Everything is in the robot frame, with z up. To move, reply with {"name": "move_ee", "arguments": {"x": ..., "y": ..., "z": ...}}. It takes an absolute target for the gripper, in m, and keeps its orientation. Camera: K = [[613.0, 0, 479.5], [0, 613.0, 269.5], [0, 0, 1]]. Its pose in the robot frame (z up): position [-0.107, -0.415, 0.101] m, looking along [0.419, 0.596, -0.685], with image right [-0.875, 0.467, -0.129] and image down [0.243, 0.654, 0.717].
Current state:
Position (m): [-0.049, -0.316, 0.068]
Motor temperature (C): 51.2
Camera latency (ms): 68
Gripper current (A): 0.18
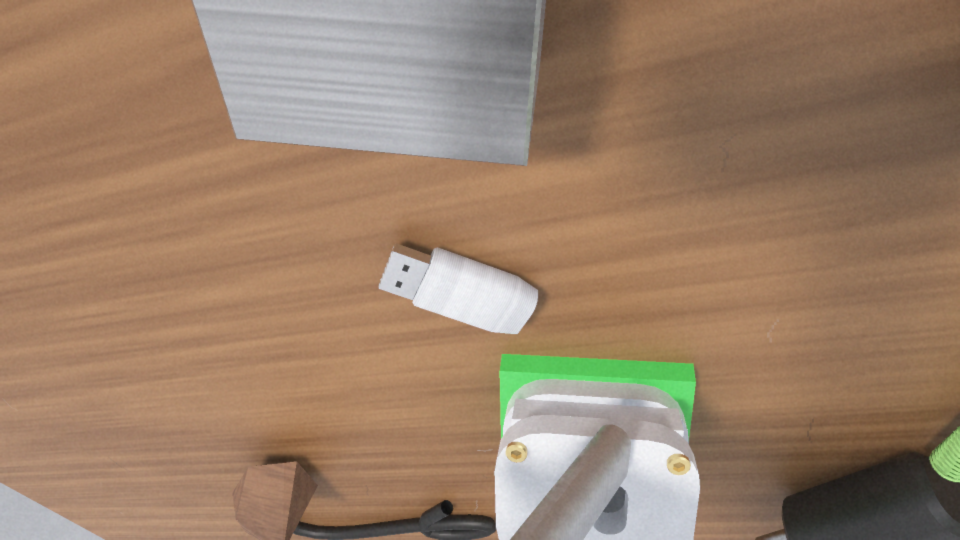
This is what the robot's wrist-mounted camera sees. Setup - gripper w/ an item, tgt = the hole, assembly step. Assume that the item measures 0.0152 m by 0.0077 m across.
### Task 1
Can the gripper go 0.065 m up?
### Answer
{"name": "move_ee", "arguments": {"x": -0.049, "y": -0.316, "z": 0.133}}
